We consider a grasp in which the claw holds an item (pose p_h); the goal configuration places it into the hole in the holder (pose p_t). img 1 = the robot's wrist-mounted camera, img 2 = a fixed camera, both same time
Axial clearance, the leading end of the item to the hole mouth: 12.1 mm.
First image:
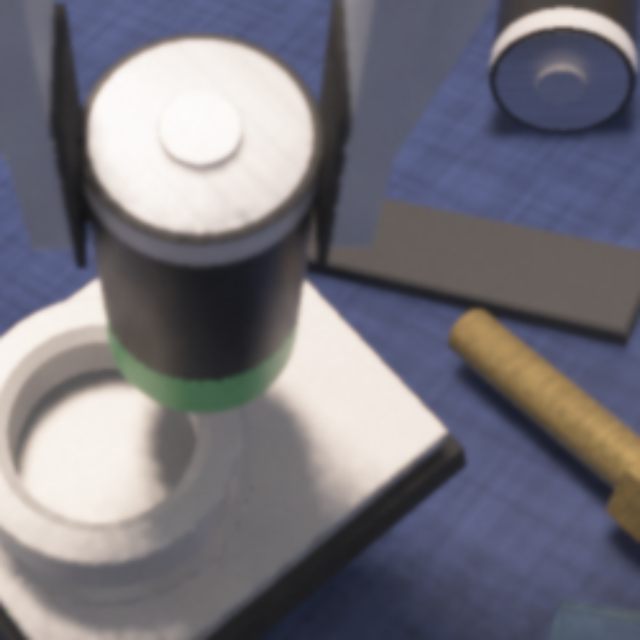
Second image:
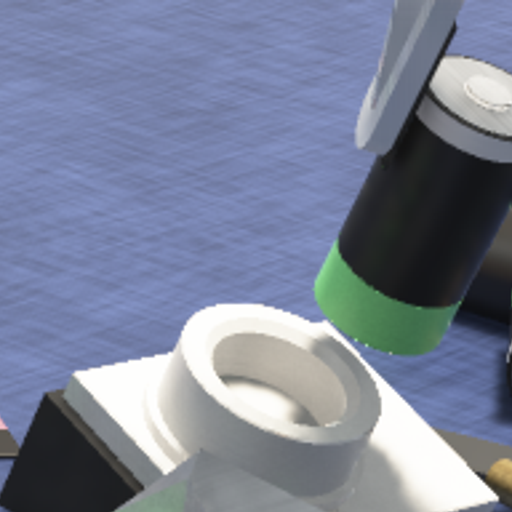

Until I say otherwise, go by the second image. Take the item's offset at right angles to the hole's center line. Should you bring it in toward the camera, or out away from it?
In toward the camera
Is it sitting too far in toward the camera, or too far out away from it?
Too far out away from it
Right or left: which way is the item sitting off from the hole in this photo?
right
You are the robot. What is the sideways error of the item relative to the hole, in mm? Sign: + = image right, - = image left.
+10.8 mm
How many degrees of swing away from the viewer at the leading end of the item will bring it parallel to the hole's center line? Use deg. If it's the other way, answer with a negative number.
0
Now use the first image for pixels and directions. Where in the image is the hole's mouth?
(101, 424)
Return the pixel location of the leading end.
(202, 324)
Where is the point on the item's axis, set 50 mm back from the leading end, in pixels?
(200, 133)
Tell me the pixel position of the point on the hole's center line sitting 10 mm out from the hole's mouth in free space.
(96, 399)
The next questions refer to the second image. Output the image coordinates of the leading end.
(377, 312)
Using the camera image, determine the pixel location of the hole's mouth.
(283, 371)
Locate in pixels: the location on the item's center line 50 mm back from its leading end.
(486, 96)
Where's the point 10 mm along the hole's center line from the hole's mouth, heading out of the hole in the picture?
(303, 330)
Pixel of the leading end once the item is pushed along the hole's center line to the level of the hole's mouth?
(352, 361)
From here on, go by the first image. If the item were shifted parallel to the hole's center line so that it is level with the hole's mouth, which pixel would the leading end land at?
(202, 358)
